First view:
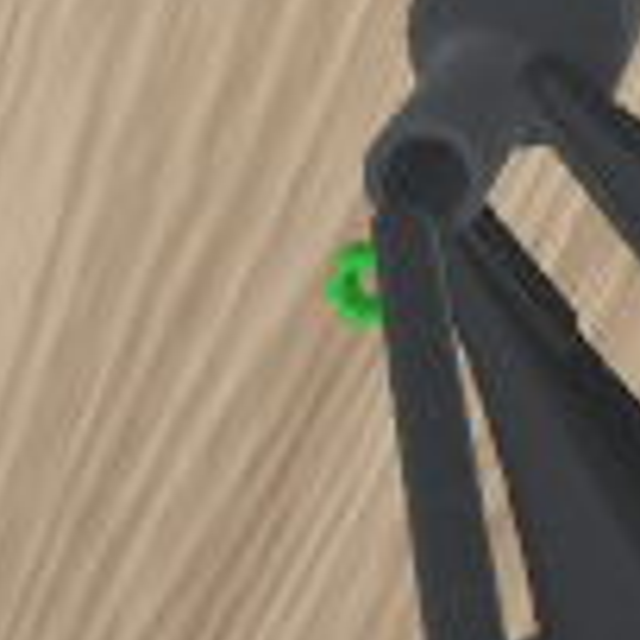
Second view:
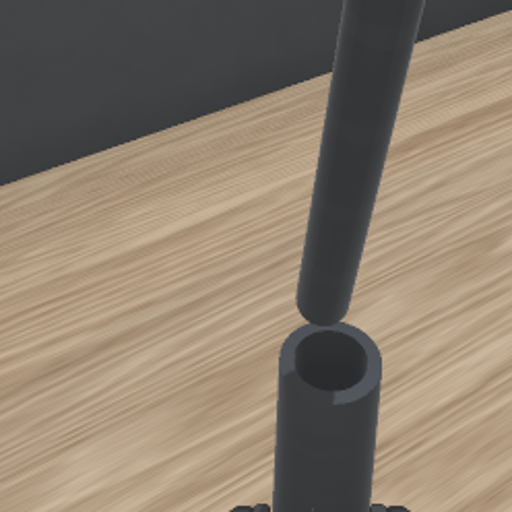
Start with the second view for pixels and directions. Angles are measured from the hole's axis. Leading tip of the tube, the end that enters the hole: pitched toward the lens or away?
Away
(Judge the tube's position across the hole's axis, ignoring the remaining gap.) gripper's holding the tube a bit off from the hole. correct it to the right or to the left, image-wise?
to the right
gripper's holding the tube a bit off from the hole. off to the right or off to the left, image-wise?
to the left
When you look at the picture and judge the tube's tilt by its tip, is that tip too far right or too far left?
The tip is too far left.
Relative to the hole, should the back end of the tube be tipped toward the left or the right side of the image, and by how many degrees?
Toward the left side, 5 degrees
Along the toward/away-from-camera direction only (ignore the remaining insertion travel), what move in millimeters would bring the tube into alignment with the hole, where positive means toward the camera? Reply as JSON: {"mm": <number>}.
{"mm": -1.2}
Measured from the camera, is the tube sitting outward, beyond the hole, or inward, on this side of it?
Inward
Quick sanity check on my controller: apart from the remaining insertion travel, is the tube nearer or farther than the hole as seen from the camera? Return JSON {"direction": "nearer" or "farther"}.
{"direction": "nearer"}
